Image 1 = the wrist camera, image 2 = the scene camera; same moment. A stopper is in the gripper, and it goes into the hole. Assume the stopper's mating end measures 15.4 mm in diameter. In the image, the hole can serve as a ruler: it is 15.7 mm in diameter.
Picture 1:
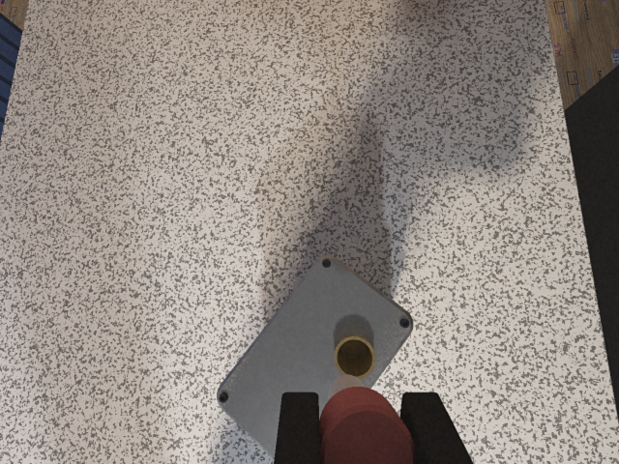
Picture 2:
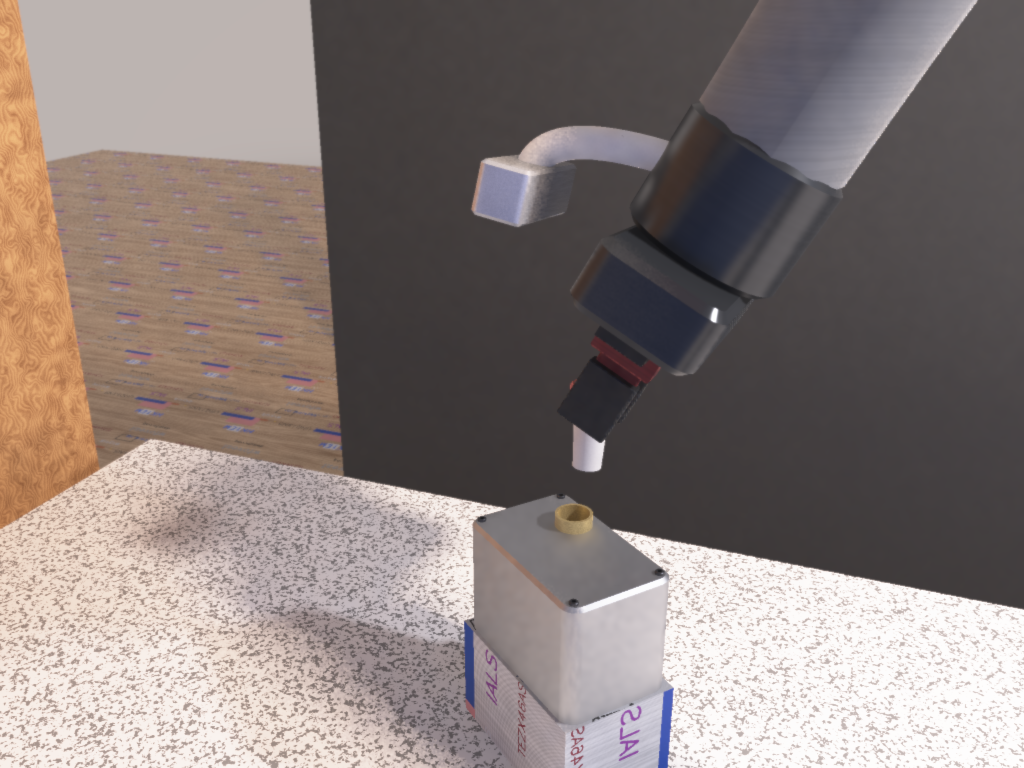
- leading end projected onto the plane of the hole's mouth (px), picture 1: (347, 373)

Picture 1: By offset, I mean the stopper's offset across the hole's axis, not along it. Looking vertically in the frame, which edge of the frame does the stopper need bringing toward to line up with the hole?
The top edge

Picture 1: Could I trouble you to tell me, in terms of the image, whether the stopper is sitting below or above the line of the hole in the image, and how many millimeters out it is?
Below, 6.7 mm
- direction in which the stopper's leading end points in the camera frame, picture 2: [-0.06, 0.96, 0.28]
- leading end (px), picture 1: (347, 394)

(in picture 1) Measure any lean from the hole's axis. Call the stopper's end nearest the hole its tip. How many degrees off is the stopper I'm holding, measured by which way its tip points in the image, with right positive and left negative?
-7°

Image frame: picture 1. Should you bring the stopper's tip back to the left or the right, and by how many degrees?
The right, 7°

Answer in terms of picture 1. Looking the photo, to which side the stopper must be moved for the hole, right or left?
Right

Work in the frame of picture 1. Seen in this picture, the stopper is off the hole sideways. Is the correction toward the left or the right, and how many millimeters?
Toward the right, 3.4 mm
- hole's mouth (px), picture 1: (354, 357)
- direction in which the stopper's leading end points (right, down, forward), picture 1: [0.00, 0.16, 0.99]
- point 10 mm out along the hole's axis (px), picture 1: (355, 362)
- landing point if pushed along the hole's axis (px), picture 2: (585, 518)
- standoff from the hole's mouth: 28.3 mm
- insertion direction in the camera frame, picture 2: [0.00, 0.92, 0.38]
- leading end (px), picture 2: (586, 466)
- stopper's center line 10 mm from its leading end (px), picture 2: (588, 446)
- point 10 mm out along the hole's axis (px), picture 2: (574, 494)
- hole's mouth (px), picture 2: (573, 512)

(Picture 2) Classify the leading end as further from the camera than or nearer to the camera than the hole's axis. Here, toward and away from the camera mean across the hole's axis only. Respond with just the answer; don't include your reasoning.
nearer

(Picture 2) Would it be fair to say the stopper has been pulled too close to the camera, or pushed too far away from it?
pulled
